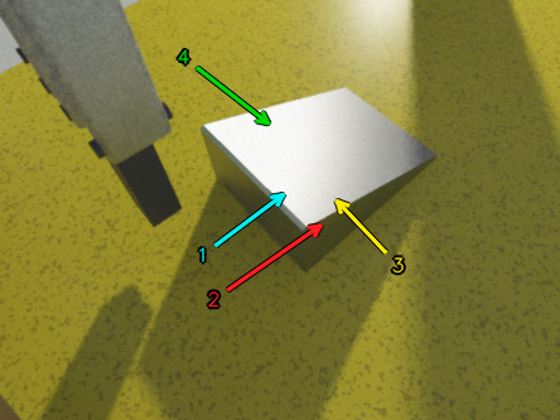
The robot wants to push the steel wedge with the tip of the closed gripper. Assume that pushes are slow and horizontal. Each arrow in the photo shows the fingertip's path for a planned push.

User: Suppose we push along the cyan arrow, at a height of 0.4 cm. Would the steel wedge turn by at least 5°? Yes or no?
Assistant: No
